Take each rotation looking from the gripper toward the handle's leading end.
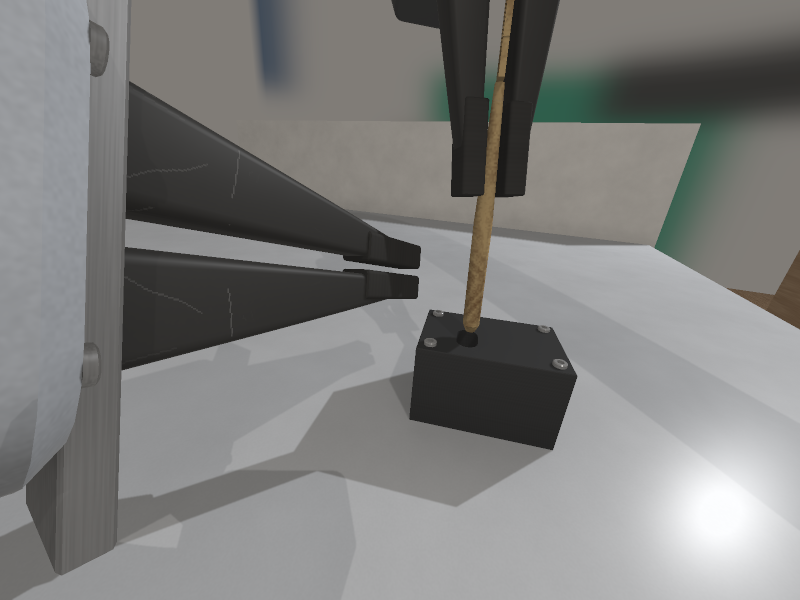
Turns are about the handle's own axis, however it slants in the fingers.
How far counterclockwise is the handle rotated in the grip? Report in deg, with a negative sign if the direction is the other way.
-27.6

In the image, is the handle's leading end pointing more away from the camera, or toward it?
away

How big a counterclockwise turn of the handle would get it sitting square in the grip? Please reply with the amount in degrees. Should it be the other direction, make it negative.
27.6
